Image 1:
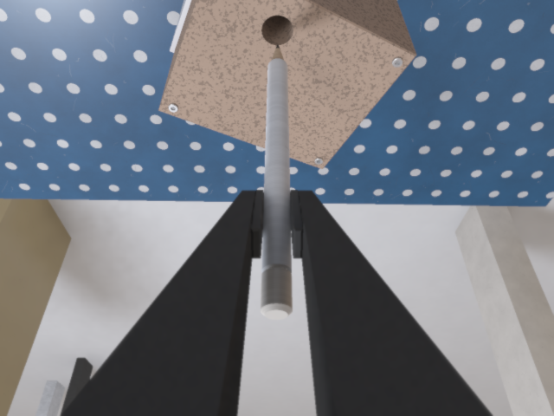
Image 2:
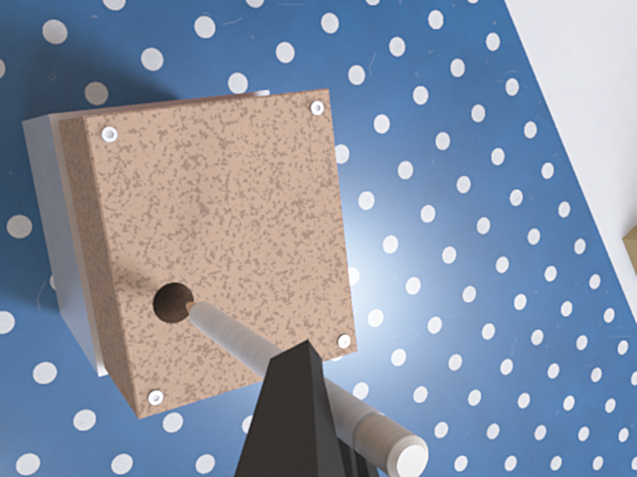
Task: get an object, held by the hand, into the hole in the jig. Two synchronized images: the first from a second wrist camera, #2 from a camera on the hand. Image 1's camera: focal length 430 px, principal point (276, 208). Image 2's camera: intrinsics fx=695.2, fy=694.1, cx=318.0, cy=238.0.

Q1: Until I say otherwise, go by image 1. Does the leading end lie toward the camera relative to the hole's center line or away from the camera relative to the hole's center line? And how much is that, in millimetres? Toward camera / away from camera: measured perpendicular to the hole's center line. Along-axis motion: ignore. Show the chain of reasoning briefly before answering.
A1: Image 1: leading end at (277, 45), hole at (277, 30)
Image 2: leading end at (185, 303), hole at (173, 302)
Let g be the gap along the axis, d the offset away from image 1's camera, and s the offset to the right in image 1
s ≈ 0.1 mm
In image 1 it looks 5.1 mm out along the axis: 0.48 g + 0.88 d = 5.1
In image 2 it looks -2.0 mm across the axis (down is positive): -0.97 d - 0.26 s = -2.0
Solving: g = 6.9 mm, d = 2.0 mm
Answer: 2.0 mm away
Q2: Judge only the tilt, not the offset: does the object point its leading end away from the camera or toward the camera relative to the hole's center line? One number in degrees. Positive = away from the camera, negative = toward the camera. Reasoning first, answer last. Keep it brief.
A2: If it were straight, the object would be seen about 30° from end-on
It's seen about 30° from end-on
Its back end leans 30 - 30 = 0°
Answer: 0
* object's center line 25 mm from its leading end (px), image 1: (277, 85)
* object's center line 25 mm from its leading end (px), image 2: (216, 324)
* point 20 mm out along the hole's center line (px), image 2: (195, 318)
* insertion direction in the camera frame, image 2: [-0.46, -0.12, 0.88]
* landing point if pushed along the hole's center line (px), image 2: (178, 298)
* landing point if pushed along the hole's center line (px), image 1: (277, 35)
